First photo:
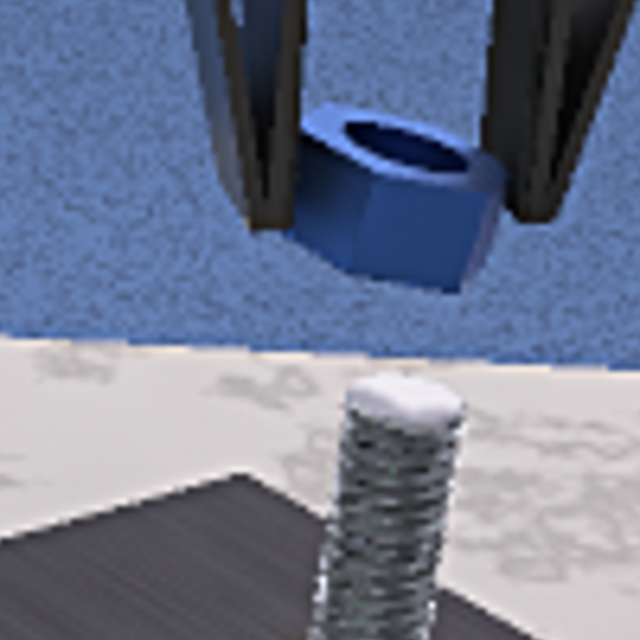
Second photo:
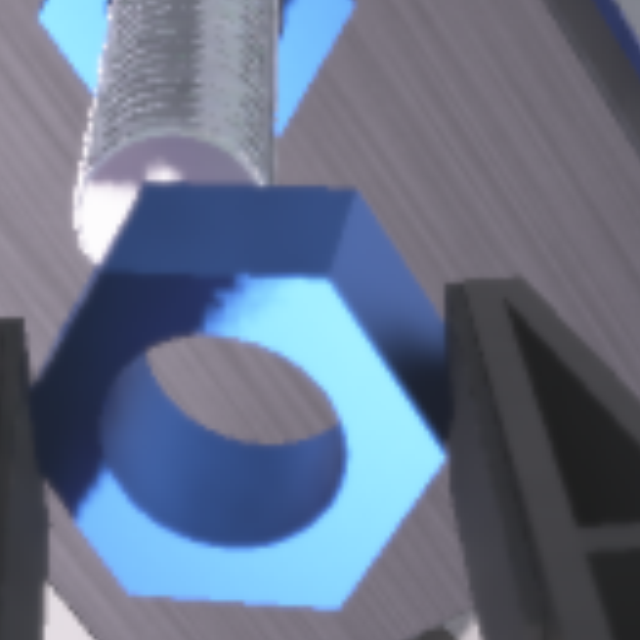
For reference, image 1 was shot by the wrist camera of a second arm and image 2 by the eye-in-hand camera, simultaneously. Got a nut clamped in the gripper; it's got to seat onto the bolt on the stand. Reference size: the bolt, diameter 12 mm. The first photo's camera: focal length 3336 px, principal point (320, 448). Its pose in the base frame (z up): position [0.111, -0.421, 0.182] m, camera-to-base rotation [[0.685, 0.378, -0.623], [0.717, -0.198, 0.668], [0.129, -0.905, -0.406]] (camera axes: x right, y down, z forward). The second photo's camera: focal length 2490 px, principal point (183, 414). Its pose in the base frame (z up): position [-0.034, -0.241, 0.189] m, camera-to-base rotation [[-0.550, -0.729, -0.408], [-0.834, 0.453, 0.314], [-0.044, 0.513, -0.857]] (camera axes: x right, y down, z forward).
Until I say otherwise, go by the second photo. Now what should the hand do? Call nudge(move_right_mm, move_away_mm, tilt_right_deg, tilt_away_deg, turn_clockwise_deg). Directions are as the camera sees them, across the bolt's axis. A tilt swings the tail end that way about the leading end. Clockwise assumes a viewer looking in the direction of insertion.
nudge(-5.3, 0.7, 9, -2, 0)
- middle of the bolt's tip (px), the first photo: (406, 398)
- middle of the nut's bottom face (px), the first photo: (375, 248)
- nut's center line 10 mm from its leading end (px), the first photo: (405, 149)
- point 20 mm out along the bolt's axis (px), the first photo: (436, 204)
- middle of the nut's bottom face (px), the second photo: (258, 343)
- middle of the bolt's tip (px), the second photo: (173, 219)
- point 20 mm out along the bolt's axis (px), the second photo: (155, 391)
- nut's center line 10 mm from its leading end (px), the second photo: (223, 442)
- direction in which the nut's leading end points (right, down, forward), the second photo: [0.20, -0.52, 0.83]
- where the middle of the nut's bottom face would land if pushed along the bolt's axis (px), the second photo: (263, 215)
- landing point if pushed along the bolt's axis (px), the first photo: (353, 397)
